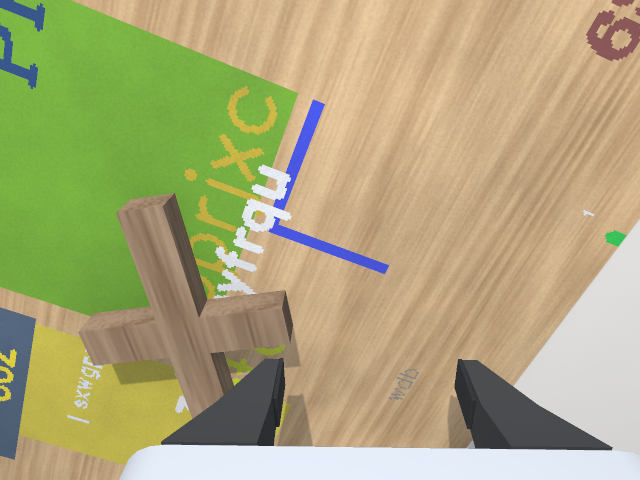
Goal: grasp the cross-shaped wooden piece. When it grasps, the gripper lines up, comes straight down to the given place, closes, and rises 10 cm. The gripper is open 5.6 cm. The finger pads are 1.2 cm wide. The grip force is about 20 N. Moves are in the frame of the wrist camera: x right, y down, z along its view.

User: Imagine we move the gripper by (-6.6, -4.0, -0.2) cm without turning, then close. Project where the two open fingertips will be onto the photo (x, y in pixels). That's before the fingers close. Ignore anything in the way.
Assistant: (80, 252) and (251, 251)

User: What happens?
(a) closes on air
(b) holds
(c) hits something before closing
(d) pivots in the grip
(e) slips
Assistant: b
